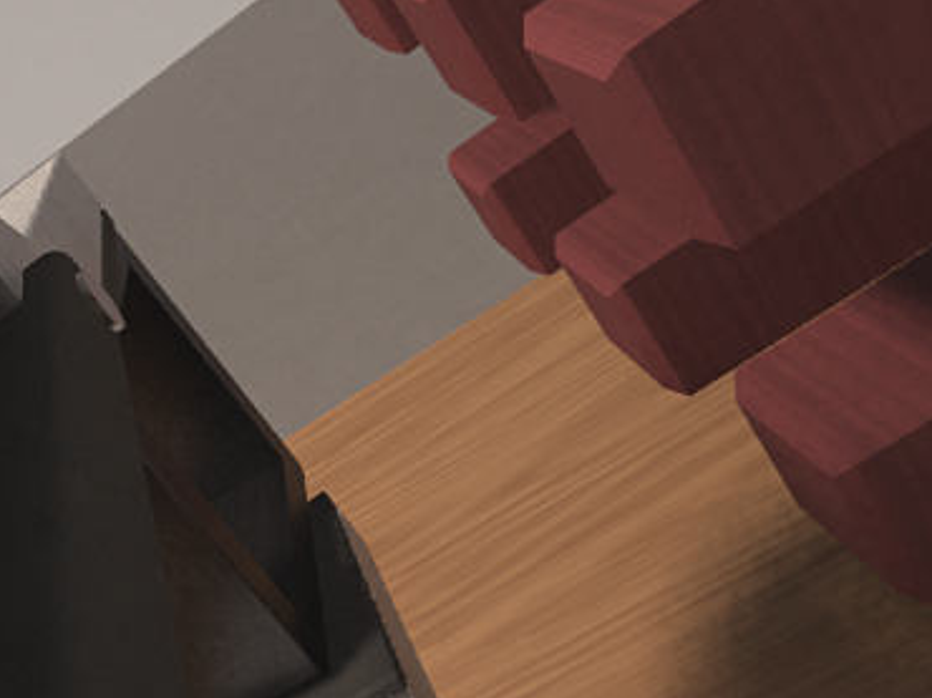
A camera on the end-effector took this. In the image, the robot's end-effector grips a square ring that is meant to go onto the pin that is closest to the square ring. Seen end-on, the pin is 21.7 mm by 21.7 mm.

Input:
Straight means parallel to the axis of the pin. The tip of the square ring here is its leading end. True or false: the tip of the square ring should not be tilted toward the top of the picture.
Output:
False
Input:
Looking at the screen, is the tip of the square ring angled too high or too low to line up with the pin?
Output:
Too low
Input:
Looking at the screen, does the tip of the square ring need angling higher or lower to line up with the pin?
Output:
Higher
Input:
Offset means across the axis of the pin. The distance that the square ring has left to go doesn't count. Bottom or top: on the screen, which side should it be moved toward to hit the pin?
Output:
top
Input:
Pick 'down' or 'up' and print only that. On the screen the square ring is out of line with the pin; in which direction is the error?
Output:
down
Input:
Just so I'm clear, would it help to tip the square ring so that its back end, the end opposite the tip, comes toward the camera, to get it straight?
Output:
Yes
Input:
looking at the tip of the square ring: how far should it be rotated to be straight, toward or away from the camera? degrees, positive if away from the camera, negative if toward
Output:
+6.3°
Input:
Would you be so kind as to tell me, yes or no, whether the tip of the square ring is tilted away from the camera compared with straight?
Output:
No
